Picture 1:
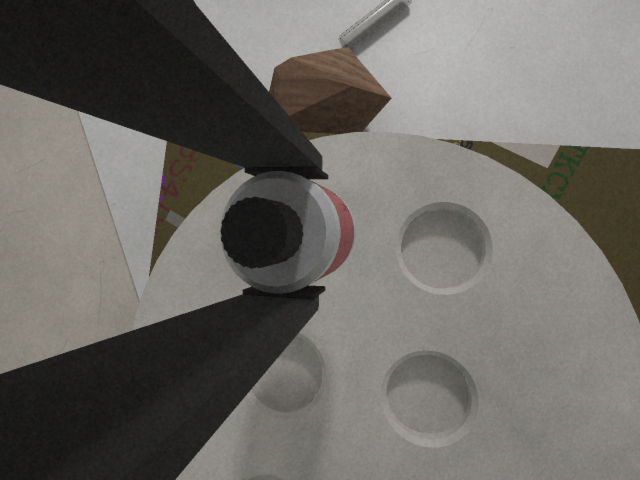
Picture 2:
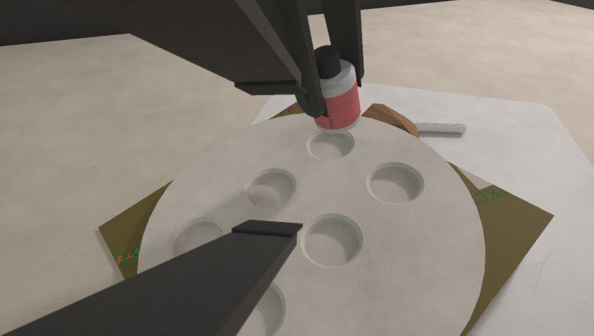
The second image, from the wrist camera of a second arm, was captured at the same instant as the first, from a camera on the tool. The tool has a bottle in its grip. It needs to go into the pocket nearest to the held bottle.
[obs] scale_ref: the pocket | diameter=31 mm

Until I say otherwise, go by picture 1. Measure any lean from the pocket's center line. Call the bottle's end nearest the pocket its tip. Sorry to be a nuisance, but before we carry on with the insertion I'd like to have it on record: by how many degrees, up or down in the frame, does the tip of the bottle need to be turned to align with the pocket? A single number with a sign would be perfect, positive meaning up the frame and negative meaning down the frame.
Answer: -5°

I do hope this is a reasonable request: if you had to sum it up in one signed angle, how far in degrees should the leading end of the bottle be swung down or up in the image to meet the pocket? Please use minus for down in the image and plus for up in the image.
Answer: -5°

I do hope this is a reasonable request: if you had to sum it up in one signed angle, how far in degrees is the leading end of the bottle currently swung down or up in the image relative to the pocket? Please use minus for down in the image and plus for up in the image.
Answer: +5°

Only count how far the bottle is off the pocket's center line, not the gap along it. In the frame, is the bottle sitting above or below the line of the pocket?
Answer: Below

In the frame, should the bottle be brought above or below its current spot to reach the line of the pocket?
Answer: Above

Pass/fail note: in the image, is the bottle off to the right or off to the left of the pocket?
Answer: Off to the right

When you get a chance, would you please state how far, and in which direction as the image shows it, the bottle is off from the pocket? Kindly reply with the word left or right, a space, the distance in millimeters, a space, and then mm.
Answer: right 10 mm

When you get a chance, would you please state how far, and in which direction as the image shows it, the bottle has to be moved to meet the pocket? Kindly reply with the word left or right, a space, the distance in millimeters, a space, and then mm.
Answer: left 10 mm

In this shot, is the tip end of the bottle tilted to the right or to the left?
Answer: It's tilted to the right.
